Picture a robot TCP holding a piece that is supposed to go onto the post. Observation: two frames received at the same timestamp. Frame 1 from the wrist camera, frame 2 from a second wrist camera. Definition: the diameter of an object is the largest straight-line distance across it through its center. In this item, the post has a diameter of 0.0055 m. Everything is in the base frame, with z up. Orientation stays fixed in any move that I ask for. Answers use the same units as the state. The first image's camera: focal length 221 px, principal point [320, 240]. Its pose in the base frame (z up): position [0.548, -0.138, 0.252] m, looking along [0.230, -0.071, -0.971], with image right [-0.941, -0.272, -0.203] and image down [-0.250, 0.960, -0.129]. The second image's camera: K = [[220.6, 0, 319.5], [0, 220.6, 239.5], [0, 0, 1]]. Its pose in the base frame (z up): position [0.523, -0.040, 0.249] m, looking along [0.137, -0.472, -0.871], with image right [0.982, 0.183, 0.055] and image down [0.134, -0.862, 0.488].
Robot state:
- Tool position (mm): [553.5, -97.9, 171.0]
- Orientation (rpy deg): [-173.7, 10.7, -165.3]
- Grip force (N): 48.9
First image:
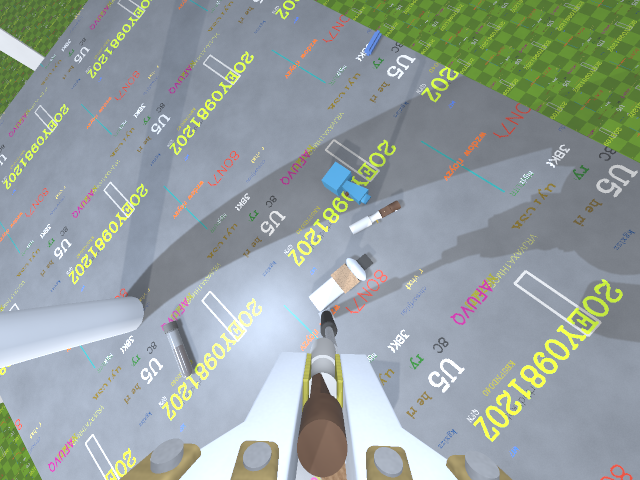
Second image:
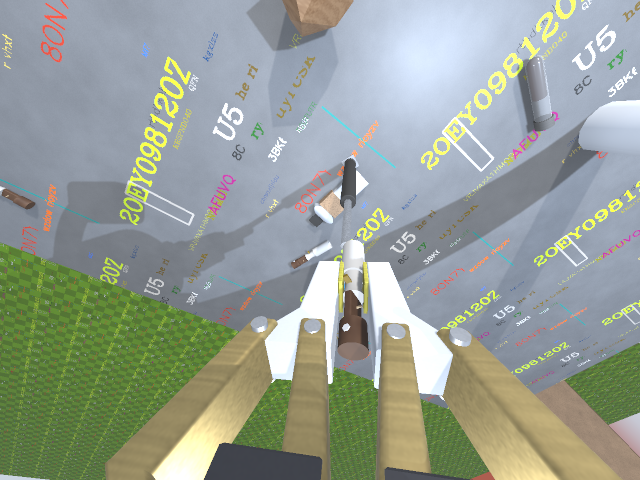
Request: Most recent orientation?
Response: [-173.7, 10.7, -165.3]
